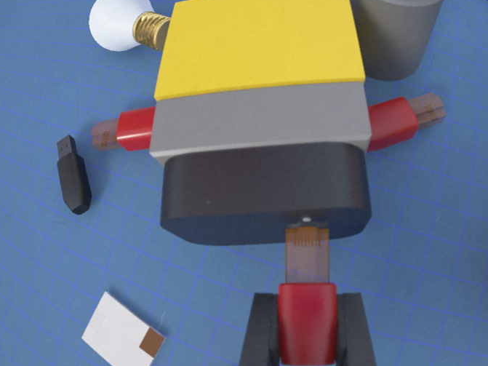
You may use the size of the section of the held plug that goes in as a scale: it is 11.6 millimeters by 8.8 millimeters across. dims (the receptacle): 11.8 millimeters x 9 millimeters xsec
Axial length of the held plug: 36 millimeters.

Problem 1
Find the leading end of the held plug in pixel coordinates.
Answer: [307, 230]
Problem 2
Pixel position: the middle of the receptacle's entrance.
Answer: [307, 225]
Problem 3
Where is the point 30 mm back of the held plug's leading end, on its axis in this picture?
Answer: [307, 338]
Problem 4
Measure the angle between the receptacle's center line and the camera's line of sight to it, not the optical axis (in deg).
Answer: 77°
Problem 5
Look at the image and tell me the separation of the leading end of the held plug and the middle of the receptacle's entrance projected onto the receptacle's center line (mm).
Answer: 2 mm
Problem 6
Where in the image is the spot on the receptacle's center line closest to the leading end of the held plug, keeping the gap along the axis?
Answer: [308, 233]
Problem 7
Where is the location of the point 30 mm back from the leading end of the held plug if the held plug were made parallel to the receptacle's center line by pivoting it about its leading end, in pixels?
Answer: [314, 338]
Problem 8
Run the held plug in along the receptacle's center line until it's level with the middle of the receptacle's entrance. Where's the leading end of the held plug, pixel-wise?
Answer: [306, 222]
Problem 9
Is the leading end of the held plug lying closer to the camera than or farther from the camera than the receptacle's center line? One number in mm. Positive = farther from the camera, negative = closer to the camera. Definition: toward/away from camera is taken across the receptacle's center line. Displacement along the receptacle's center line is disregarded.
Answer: -4
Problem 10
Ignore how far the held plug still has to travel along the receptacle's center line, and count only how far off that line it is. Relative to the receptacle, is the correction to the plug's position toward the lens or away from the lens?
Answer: Away from the lens
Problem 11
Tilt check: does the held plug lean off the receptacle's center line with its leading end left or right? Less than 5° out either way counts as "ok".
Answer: ok
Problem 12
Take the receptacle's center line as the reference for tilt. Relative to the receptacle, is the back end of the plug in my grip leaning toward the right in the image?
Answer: No
